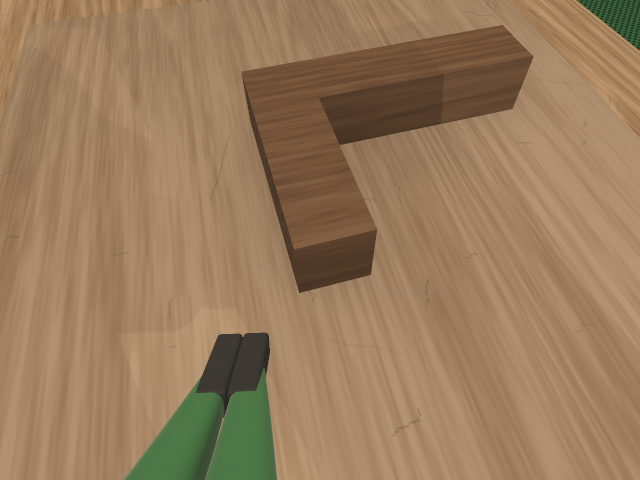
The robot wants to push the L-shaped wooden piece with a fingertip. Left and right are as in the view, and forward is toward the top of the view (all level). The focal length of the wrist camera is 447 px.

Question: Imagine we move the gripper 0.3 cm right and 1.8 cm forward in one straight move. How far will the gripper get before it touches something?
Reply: All the way
